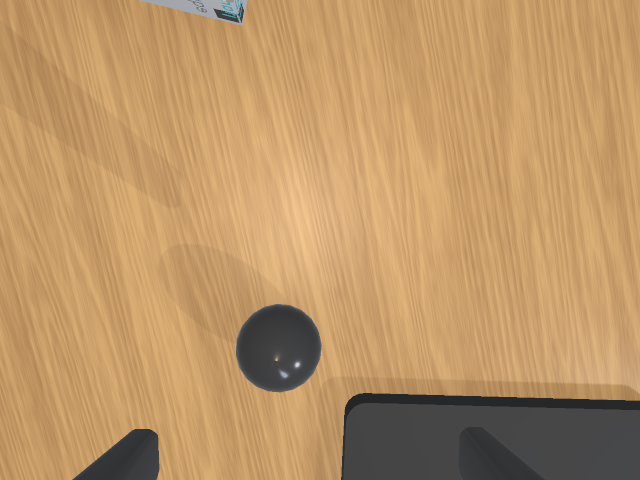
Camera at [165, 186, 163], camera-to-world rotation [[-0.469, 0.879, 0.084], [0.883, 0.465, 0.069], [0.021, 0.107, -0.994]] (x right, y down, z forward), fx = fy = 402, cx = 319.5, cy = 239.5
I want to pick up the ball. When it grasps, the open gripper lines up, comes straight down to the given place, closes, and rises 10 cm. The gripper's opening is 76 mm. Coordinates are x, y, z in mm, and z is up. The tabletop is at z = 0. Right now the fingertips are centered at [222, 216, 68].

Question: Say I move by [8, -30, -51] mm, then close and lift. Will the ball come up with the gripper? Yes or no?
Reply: Yes

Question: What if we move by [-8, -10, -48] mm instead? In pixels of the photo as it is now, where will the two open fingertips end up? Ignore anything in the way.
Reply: [193, 341] and [399, 341]

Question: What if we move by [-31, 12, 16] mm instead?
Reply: [245, 401] and [606, 400]

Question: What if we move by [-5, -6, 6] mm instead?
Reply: [135, 440] and [458, 438]
